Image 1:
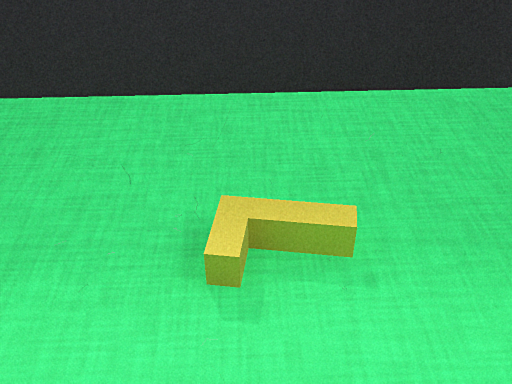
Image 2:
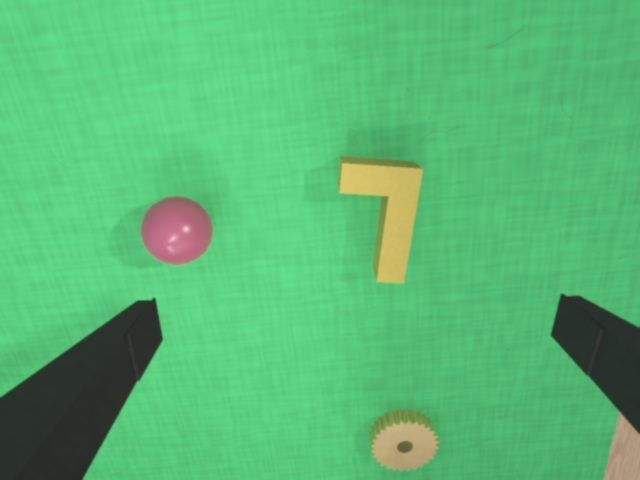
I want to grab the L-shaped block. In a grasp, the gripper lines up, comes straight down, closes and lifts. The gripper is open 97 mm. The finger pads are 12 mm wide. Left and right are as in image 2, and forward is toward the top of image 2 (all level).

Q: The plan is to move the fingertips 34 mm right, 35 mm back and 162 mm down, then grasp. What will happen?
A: It's held firmly, and lifts cleanly.

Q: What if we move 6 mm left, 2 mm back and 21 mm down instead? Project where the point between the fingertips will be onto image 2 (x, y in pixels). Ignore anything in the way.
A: (332, 282)

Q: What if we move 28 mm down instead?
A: (349, 266)
